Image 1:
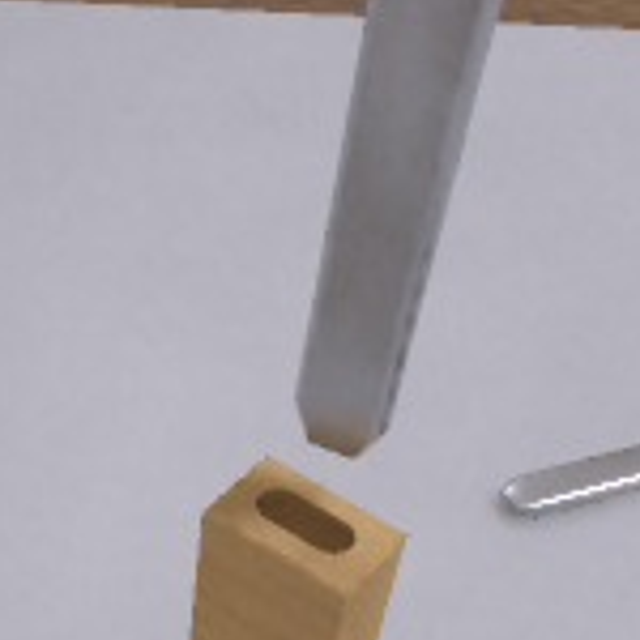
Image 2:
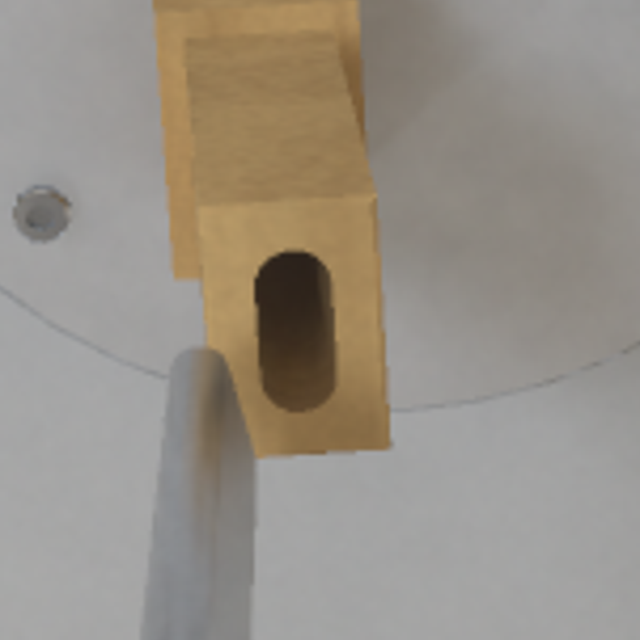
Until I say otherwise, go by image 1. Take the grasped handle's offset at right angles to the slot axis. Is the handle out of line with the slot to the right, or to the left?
right

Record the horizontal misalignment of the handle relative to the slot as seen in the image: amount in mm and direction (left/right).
1.3 mm right

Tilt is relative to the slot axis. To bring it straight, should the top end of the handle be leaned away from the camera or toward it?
Lean it 3.9 degrees toward the camera.

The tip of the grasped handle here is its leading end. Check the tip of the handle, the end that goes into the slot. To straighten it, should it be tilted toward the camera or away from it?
Away from it

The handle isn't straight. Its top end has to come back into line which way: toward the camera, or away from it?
toward

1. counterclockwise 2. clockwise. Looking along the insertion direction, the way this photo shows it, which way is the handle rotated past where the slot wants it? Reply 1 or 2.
1

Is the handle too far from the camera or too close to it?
Too far from the camera, by 5.1 mm.

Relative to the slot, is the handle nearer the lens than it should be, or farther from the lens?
Farther
